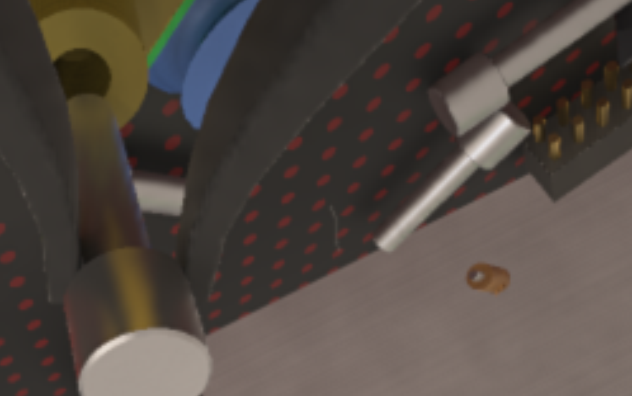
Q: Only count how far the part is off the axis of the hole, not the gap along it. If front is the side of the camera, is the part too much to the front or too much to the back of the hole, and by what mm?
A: Too much to the back, 4.4 mm.
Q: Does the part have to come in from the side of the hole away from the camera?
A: Yes
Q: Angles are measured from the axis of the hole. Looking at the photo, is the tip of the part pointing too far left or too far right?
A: It's pointing too far left.
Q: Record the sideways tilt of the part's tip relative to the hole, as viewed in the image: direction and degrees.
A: Left, 4°
